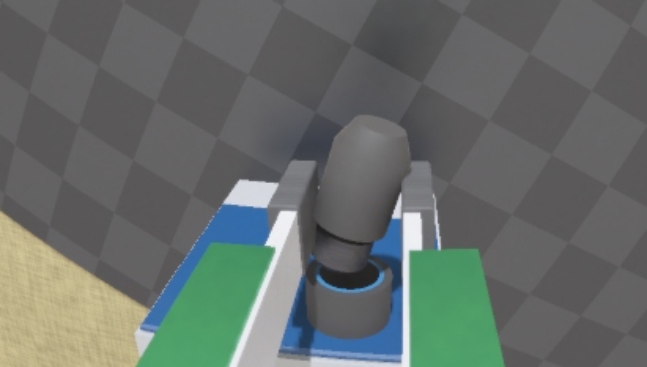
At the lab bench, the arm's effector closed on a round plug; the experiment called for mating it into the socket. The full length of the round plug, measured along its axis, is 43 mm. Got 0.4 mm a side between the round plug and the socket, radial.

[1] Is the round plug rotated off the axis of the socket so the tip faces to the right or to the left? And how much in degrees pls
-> Left, 14°

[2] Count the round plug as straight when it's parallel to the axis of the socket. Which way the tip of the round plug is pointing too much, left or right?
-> It points too much to the left.

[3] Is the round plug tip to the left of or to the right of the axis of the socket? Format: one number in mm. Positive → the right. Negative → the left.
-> -4

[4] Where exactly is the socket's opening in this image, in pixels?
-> (349, 272)

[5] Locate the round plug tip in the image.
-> (336, 261)

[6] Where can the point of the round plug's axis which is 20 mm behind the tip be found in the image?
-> (355, 202)

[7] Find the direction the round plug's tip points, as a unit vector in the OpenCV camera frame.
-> [-0.31, 0.93, 0.19]

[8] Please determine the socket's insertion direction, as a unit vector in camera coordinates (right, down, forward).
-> [-0.06, 0.98, 0.20]

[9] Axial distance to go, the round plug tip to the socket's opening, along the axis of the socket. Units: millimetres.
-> 4 mm

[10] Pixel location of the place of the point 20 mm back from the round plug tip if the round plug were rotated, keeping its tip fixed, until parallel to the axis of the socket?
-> (337, 199)

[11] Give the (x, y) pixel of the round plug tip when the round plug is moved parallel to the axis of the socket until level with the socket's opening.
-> (336, 273)
